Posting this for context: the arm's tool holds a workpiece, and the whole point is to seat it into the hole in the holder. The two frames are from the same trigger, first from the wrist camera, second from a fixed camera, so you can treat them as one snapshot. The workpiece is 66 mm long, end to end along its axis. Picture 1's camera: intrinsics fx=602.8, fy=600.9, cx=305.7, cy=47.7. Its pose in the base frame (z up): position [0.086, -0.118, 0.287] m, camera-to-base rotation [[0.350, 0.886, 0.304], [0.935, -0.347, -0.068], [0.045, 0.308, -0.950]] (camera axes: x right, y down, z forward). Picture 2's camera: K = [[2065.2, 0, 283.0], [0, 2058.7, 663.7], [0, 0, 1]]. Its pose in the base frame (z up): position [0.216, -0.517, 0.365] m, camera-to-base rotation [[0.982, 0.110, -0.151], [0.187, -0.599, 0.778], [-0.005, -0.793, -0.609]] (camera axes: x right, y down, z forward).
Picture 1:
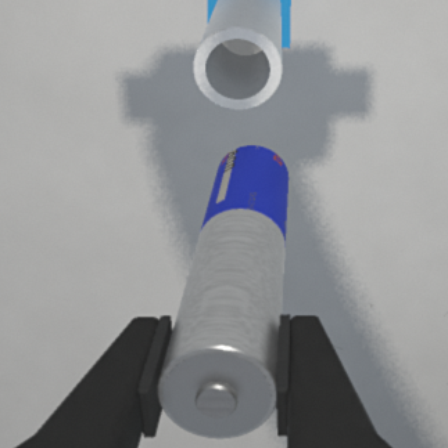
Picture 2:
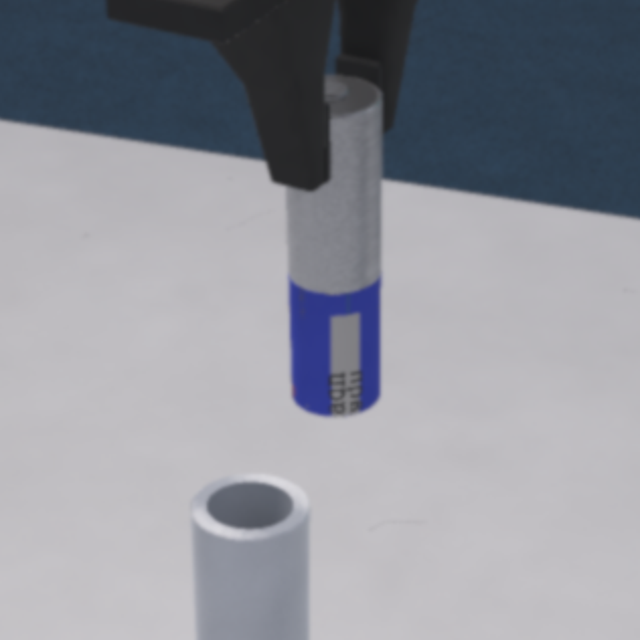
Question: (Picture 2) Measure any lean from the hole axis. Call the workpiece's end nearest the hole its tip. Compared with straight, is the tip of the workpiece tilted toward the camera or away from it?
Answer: The tip is tilted 2° away from the camera.
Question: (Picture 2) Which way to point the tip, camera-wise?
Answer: Toward the camera.
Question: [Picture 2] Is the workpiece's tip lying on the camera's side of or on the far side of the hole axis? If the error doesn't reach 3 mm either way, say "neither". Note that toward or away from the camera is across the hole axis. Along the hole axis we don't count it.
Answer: camera's side
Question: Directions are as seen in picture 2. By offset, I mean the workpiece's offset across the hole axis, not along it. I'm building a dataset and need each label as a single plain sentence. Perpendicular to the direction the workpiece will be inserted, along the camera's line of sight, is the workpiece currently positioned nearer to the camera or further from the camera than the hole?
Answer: It is positioned nearer to the camera.
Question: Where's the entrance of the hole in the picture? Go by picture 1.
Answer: (237, 69)
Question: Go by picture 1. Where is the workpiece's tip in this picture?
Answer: (252, 176)
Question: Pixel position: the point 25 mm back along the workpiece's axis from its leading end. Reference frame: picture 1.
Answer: (243, 236)
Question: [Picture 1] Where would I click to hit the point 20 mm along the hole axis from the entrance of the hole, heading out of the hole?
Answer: (233, 95)
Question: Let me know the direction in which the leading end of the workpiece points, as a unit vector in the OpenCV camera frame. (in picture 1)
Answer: [0.00, -0.31, 0.95]
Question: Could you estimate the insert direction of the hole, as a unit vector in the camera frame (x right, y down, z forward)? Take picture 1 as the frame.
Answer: [-0.04, -0.31, 0.95]
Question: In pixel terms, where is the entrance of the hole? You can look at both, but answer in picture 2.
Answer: (250, 505)
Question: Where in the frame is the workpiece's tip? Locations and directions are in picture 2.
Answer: (336, 394)
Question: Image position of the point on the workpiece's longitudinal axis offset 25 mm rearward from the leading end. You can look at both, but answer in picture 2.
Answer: (334, 286)
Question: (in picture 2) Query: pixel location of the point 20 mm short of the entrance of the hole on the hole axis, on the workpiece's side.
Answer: (248, 425)
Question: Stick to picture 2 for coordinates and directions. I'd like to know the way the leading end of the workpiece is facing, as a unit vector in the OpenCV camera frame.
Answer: [0.03, 0.77, 0.64]
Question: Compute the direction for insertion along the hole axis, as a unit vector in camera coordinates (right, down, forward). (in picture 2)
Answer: [0.01, 0.79, 0.61]
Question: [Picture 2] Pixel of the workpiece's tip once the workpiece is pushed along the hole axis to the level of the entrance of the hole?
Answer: (334, 517)
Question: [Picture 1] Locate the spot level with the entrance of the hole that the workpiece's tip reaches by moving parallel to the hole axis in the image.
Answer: (256, 125)
